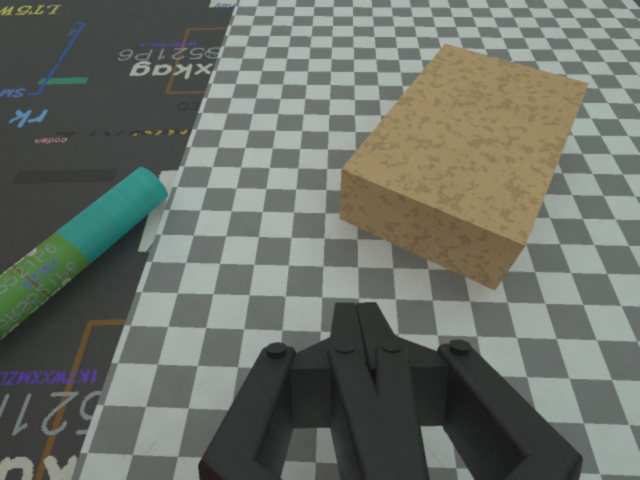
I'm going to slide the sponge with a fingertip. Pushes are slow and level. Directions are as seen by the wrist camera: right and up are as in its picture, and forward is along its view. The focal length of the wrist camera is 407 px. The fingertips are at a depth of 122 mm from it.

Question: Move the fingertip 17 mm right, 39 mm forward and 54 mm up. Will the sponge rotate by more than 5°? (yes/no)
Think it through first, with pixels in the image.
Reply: The push goes from [355, 325] to [390, 168].
In the image, it goes mostly up.
The center of mass is at [466, 149]. Projected to the push's height, it's at [468, 143].
The push's line passes left of the center of mass.
Pushing up, left of the center of mass, turns it clockwise.
Answer: yes

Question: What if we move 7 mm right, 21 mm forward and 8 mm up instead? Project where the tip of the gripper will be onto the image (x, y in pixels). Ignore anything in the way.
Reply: [369, 290]

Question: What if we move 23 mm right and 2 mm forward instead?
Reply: [430, 324]
